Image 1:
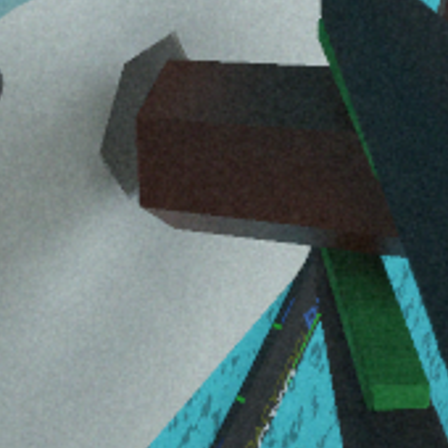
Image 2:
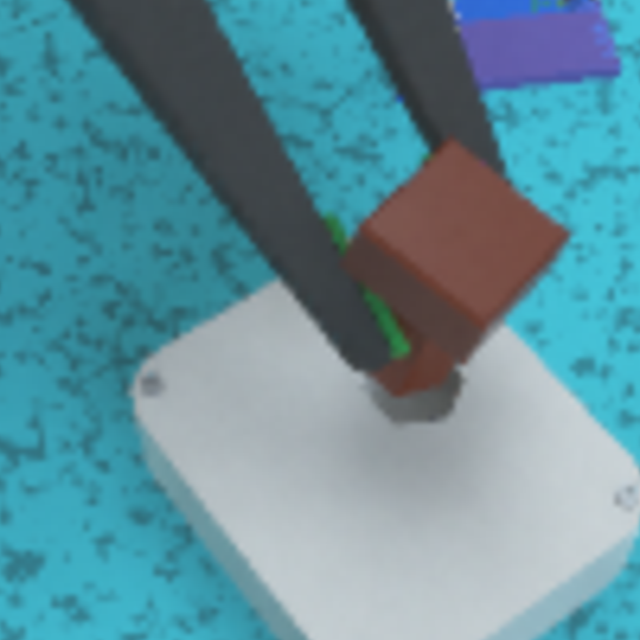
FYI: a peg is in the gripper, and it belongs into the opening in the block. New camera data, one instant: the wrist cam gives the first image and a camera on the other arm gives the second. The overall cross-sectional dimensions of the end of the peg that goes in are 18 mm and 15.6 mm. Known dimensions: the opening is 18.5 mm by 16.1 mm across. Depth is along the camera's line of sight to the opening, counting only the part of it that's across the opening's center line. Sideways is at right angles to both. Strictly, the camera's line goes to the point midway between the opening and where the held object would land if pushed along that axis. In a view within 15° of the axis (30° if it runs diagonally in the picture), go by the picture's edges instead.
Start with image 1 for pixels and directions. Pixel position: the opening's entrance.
(151, 114)
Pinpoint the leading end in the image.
(168, 143)
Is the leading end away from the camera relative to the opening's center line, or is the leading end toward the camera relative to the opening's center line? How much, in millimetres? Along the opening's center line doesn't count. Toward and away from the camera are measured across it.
toward, 2.8 mm
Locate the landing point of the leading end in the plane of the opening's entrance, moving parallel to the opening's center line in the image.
(132, 130)
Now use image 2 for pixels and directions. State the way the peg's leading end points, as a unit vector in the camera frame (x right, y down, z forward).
[-0.27, 0.52, 0.81]
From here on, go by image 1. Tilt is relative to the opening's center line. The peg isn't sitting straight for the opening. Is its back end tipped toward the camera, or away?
Away
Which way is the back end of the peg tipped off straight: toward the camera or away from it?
The back end is tipped away from the camera.
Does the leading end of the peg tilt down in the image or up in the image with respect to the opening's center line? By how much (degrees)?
down, 13°
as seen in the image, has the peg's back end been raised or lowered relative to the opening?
it's been raised.
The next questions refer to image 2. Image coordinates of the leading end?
(401, 354)
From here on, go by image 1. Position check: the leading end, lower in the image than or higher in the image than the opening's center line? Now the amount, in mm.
lower, 2.3 mm
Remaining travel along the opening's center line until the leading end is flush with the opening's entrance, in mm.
4.7 mm
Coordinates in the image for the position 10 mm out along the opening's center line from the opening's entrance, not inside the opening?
(228, 140)
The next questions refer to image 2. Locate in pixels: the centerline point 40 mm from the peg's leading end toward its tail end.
(465, 233)
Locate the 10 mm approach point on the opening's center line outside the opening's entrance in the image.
(416, 351)
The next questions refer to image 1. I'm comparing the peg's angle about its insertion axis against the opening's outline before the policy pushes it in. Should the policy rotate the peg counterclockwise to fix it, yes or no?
No.
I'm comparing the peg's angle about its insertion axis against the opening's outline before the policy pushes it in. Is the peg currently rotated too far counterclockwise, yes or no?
Yes.
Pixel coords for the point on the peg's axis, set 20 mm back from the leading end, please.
(351, 159)
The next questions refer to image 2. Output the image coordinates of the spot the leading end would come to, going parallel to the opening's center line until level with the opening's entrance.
(400, 368)
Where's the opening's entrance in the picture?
(414, 381)
